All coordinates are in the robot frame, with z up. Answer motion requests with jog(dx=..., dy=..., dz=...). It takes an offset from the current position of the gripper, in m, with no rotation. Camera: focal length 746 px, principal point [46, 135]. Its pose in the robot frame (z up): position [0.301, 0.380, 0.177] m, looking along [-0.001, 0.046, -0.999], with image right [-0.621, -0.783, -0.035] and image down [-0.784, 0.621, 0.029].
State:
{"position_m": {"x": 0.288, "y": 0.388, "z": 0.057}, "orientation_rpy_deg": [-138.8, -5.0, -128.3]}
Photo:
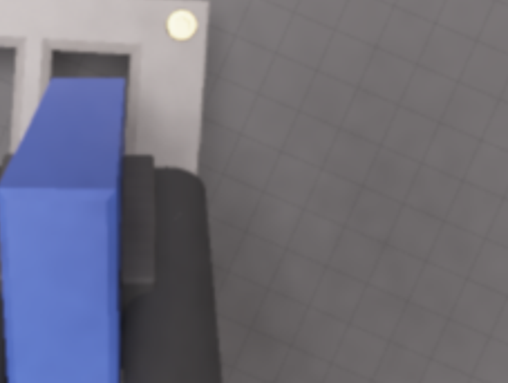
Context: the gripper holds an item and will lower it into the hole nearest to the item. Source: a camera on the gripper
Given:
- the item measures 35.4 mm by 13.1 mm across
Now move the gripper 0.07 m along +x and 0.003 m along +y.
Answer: jog(dx=0.070, dy=0.003, dz=0.000)
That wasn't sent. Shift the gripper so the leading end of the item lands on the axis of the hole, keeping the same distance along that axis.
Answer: jog(dx=0.003, dy=-0.002, dz=0.000)
